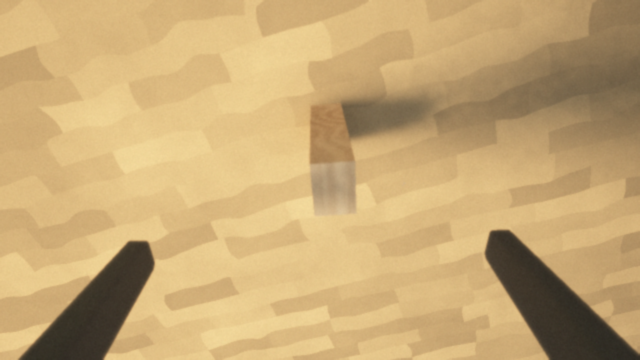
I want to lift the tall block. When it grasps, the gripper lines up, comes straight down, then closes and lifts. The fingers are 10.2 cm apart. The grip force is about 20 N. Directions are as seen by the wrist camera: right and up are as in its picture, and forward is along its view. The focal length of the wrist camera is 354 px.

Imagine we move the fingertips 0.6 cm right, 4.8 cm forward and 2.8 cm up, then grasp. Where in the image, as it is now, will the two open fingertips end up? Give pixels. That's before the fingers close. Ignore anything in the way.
(217, 165) and (449, 159)

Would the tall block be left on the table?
No.

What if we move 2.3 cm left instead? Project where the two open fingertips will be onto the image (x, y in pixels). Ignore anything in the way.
(75, 252) and (410, 242)

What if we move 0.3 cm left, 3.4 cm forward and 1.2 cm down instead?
(184, 266) and (439, 258)
